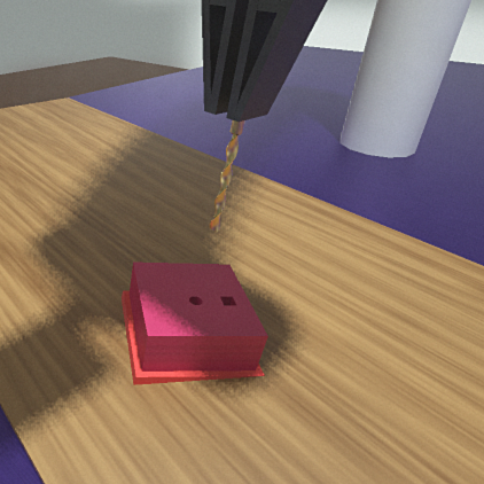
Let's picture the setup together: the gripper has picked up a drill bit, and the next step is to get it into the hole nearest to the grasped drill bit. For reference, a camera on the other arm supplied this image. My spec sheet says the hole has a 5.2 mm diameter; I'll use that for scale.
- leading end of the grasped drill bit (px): (213, 229)
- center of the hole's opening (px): (195, 300)
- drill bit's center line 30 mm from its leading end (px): (232, 146)
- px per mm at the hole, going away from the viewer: 1.6
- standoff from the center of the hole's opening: 32 mm
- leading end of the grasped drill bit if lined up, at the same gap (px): (212, 228)
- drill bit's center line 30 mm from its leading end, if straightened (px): (233, 146)
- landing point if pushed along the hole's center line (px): (197, 301)

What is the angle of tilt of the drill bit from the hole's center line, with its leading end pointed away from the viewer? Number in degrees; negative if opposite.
0

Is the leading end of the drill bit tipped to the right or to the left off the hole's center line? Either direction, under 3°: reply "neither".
neither
